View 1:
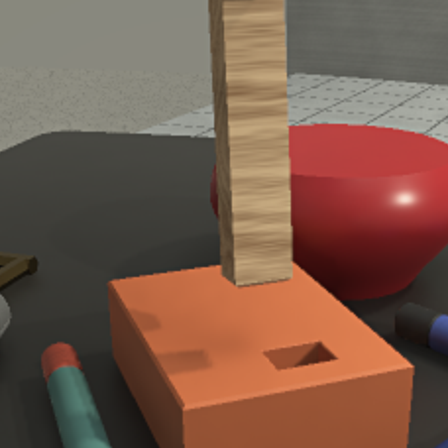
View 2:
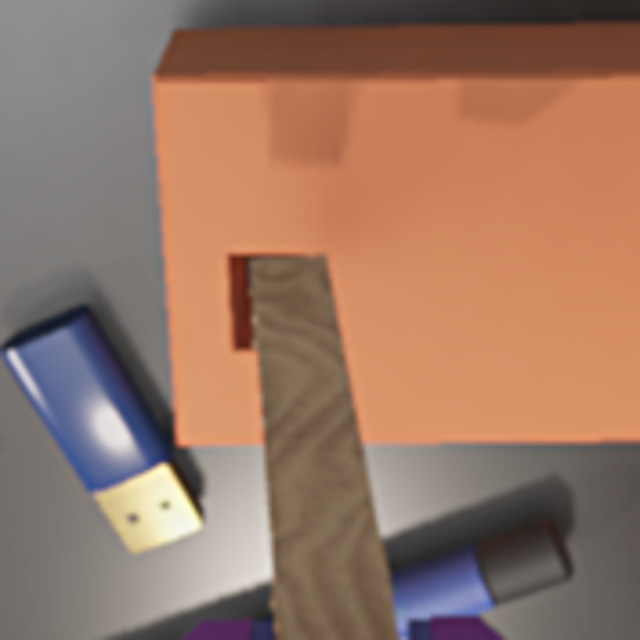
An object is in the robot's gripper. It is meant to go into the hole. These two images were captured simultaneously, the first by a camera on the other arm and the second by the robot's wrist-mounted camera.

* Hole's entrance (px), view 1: (299, 354)
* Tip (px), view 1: (256, 280)
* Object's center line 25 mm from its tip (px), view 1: (252, 160)
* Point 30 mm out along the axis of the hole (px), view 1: (300, 220)
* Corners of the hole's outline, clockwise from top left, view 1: (261, 350), (318, 340), (337, 359), (278, 369)
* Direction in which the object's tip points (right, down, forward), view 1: [0.05, 0.95, 0.32]
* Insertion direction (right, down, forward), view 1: [0.03, 0.91, 0.41]
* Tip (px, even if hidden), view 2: (290, 302)
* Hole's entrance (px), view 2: (268, 302)
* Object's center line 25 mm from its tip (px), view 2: (304, 415)
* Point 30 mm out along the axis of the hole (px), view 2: (252, 424)
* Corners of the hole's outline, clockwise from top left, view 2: (227, 254), (305, 253), (308, 350), (232, 351)
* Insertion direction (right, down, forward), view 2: [-0.01, -0.40, 0.92]
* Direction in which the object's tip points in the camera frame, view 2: [-0.11, -0.40, 0.91]
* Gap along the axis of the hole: 16.8 mm
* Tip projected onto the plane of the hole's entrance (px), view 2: (296, 243)
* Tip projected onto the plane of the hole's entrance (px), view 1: (257, 353)
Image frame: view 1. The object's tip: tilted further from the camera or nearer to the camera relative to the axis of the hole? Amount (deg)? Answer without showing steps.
5 deg nearer
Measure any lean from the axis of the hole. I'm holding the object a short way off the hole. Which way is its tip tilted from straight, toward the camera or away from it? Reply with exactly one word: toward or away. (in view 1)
toward
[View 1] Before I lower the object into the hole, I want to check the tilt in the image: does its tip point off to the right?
Yes
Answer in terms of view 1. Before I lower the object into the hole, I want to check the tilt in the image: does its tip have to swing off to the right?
No
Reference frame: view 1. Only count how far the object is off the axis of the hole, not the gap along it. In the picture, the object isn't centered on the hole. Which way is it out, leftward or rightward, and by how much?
Leftward, 8.9 mm
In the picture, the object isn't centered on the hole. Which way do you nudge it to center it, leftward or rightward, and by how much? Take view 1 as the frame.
Rightward, 8.9 mm
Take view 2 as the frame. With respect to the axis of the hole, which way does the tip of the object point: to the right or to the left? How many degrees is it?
6 deg left
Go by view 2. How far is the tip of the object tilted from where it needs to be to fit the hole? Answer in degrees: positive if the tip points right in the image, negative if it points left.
-6°
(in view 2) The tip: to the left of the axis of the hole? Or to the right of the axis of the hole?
Right
